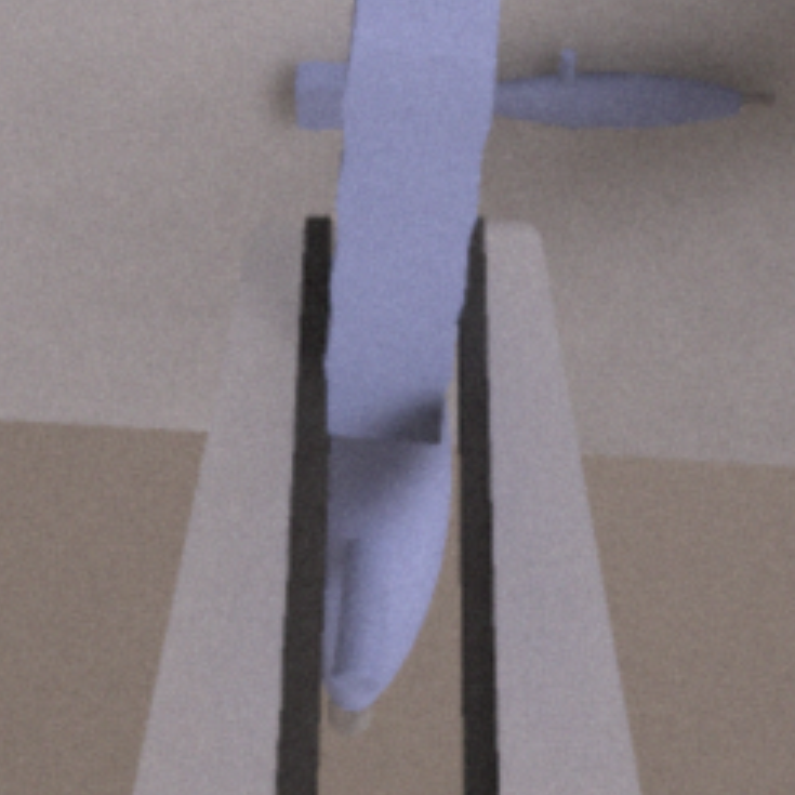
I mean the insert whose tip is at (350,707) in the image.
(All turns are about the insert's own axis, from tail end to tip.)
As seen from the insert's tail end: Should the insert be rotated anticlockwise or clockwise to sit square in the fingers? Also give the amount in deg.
anticlockwise, 4°
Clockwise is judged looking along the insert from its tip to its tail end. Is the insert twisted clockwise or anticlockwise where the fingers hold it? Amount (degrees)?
anticlockwise, 4°
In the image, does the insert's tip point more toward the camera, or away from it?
away
